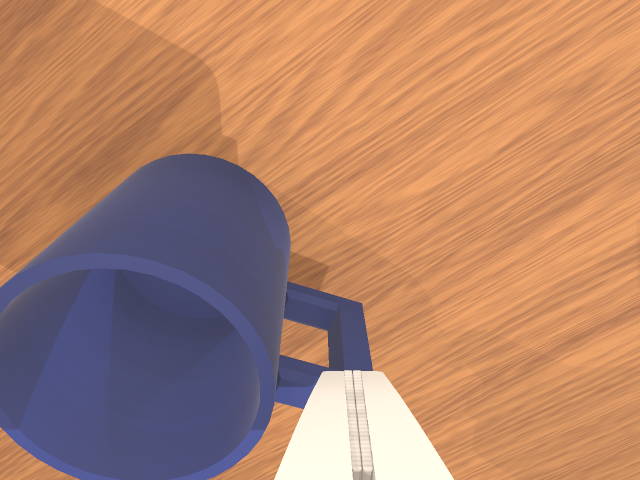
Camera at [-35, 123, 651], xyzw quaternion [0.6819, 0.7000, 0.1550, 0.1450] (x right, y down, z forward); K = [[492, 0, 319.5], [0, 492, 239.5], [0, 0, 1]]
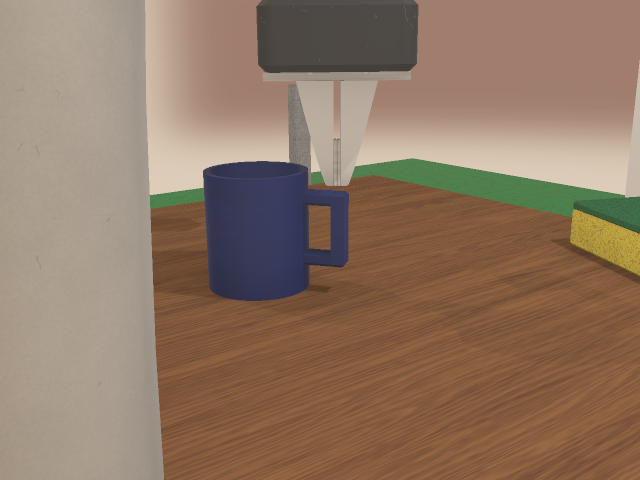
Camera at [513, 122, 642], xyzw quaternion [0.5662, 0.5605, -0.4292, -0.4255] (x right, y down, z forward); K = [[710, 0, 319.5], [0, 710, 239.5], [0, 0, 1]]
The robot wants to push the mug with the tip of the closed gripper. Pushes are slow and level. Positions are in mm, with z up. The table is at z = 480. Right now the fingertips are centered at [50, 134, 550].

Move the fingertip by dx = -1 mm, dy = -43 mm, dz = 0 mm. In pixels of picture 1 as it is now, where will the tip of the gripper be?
[184, 372]

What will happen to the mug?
It slides along with almost no turn.

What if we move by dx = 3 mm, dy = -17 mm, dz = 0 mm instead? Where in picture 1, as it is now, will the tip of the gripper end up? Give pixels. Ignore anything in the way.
[286, 383]

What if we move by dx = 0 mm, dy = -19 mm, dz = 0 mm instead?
[278, 375]
